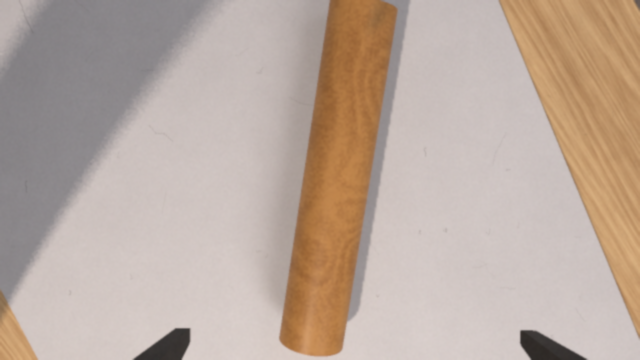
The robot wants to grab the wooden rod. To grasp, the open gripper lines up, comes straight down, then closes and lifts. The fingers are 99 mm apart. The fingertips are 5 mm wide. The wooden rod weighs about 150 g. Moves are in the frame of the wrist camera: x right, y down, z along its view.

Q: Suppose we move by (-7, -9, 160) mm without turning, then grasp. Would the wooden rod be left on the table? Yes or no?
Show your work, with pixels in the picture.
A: Open fingertips: (244, 242) and (407, 243)
Their height above the table: 19 mm
Way in: clear.
The fingers overlap it by 21 mm from their tips.
Width at the pads: 40 mm
Once gripped, the pads press on it about 10° from head-on.
Weight: about 150 g
Center of mass: (336, 179), 39 mm horizontally from the middle of where it's gripped
The pads can hold that.
Answer: No

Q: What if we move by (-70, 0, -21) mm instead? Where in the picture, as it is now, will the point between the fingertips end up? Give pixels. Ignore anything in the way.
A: (91, 359)

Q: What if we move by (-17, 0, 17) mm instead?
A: (300, 320)
